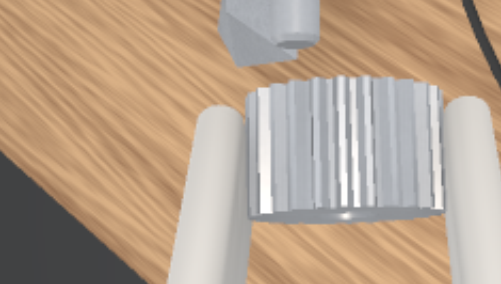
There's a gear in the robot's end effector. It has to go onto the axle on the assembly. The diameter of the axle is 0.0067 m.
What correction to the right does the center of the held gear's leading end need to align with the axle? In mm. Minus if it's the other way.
-6.3
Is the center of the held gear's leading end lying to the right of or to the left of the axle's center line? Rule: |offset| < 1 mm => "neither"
Right
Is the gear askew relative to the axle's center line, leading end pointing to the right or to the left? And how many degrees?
0°
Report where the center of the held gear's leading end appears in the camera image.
(344, 96)
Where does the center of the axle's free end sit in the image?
(295, 44)
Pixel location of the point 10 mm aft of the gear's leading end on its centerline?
(346, 172)
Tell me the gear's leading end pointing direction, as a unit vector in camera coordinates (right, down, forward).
[-0.04, -0.98, 0.22]
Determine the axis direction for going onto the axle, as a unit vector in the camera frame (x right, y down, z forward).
[-0.04, -0.98, 0.22]
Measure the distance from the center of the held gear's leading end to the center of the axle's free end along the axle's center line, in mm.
7.5
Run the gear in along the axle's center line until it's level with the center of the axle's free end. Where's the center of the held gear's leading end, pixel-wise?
(342, 40)
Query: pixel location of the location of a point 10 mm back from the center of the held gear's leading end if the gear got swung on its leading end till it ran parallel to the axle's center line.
(346, 172)
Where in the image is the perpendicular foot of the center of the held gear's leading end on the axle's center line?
(296, 100)
